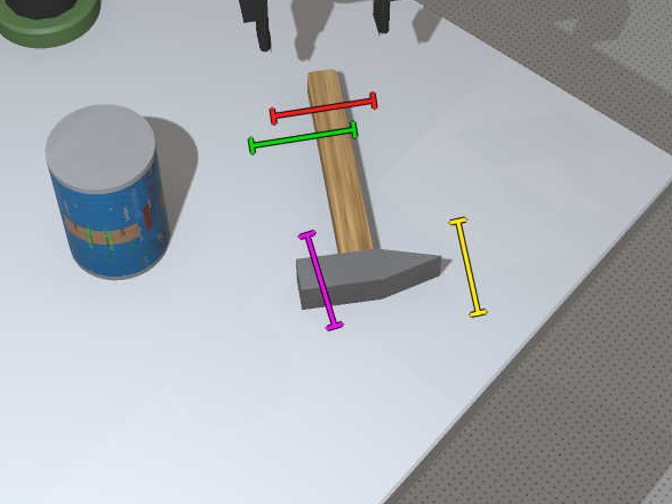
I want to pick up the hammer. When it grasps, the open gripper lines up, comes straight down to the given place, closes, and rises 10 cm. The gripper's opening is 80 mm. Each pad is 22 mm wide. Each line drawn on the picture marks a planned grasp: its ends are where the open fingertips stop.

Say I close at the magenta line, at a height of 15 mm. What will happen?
It's held firmly, and lifts cleanly.
